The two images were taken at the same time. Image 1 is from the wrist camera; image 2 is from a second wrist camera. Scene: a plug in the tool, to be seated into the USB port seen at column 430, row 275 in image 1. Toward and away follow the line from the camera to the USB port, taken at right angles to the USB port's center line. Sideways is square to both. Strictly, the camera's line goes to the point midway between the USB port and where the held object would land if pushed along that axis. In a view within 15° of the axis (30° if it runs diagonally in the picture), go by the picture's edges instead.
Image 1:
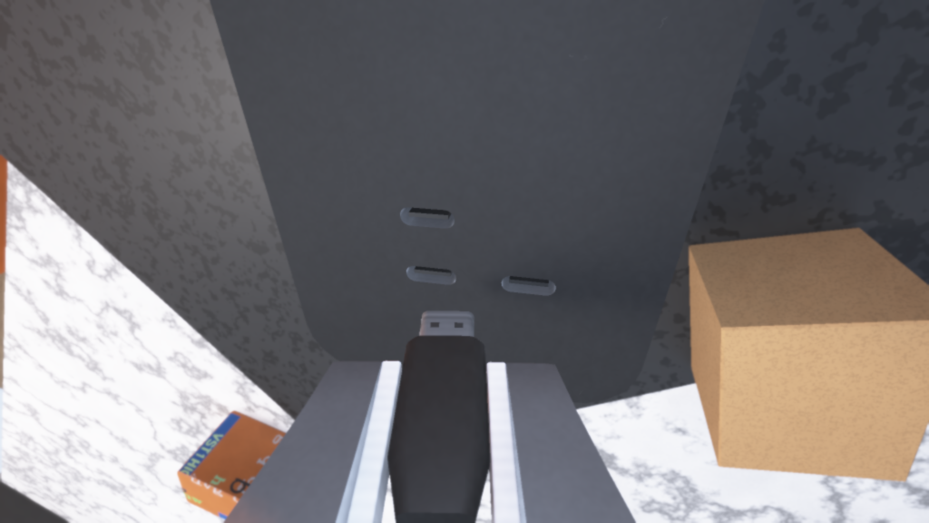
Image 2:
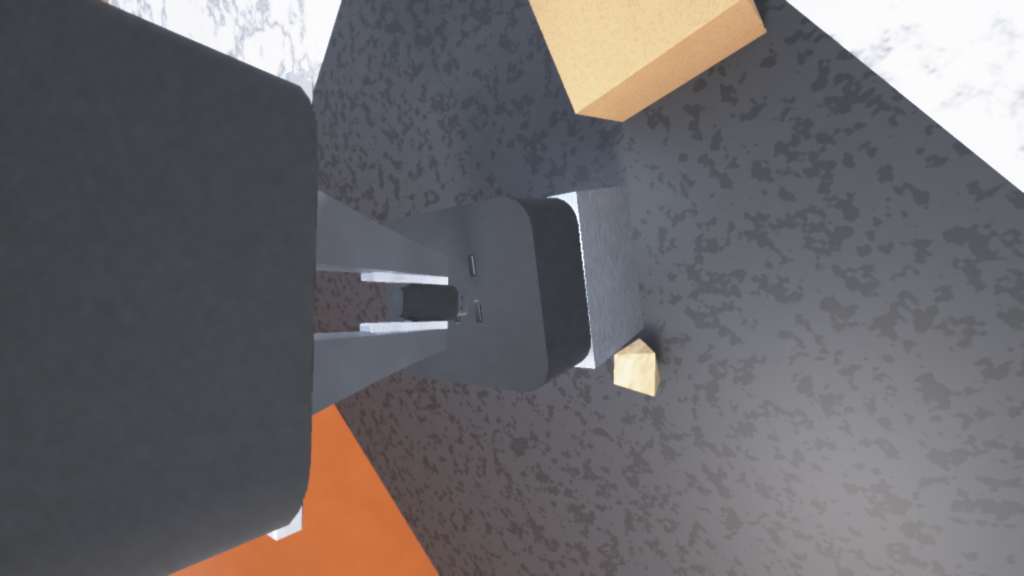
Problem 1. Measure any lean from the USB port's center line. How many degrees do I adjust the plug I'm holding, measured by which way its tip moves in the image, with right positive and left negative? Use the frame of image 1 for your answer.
11°

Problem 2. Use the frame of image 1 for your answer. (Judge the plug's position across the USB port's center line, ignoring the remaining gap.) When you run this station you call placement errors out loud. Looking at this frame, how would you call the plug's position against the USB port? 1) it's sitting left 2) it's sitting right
2
